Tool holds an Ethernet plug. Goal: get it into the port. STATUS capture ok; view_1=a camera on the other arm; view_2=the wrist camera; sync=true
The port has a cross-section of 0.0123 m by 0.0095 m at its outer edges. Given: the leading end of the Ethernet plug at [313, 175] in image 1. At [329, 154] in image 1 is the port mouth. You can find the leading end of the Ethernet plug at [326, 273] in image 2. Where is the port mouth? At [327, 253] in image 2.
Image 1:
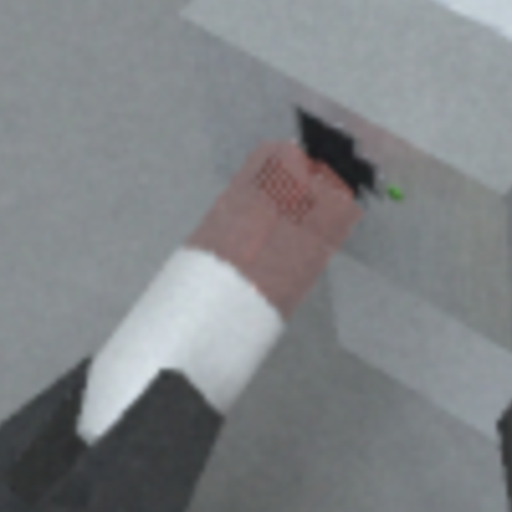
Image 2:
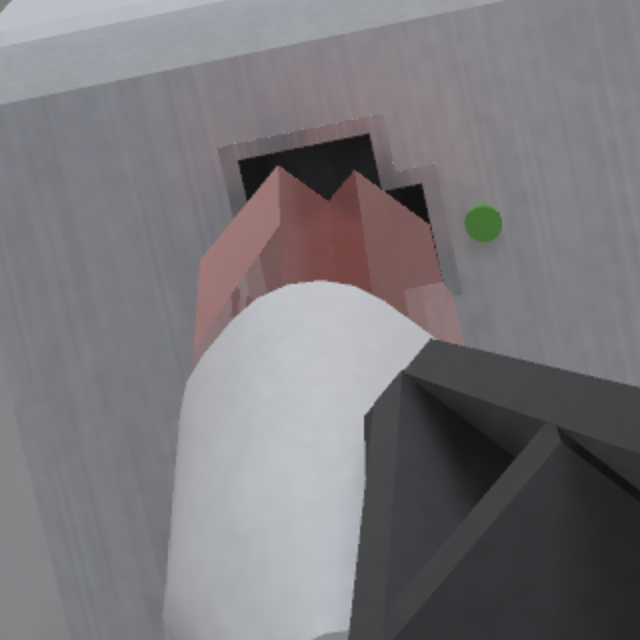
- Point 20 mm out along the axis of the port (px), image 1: [216, 293]
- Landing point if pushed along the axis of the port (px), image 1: [329, 154]
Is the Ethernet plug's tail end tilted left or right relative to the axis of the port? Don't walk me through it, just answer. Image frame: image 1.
Right
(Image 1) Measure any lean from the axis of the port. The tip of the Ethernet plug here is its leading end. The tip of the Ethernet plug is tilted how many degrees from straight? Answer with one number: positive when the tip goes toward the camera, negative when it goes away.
+4°
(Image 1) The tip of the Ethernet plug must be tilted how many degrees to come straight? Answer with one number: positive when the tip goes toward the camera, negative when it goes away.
-4°
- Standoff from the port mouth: 3 mm
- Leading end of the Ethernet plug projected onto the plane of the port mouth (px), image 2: [326, 253]
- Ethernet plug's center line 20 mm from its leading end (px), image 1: [204, 325]
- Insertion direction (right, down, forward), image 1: [0.58, -0.65, 0.49]
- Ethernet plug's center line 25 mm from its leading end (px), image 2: [350, 546]
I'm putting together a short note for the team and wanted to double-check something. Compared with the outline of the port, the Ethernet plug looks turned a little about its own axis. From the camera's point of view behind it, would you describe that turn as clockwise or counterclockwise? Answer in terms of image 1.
Counterclockwise
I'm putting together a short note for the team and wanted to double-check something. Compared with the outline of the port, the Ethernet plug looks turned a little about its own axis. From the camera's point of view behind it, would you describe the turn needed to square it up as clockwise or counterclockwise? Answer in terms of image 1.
Clockwise
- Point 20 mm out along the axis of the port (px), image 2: [323, 412]
